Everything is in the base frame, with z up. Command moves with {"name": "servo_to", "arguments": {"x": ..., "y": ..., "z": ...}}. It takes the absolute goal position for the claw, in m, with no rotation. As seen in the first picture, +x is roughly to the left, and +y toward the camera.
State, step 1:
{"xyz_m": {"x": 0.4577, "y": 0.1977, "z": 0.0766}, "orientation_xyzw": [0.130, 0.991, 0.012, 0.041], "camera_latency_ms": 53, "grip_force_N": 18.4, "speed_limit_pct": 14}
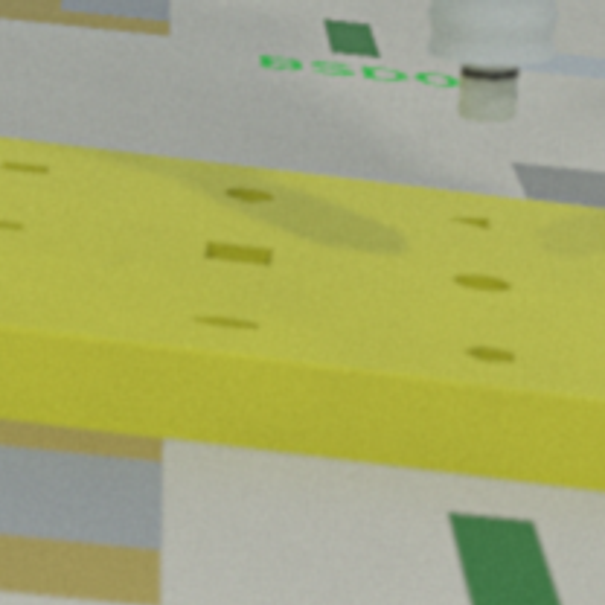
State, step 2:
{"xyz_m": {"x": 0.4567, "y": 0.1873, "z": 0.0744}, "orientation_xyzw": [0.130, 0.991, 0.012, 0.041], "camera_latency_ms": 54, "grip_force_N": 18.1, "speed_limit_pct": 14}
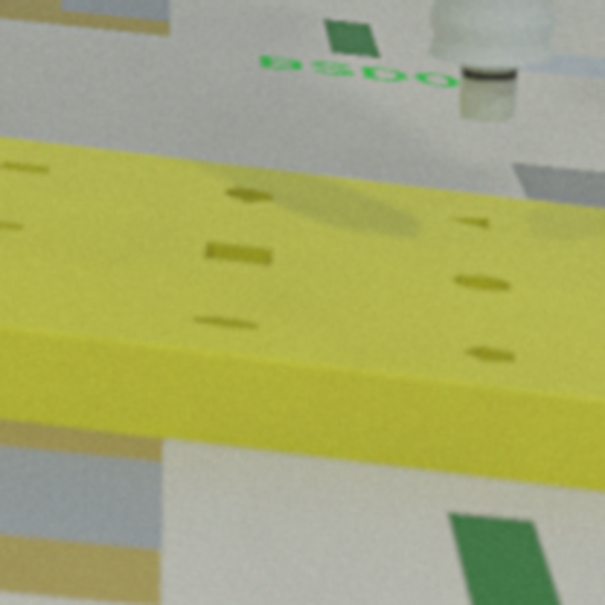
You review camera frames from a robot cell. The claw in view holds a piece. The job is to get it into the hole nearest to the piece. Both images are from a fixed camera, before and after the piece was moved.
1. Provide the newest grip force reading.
18.1 N
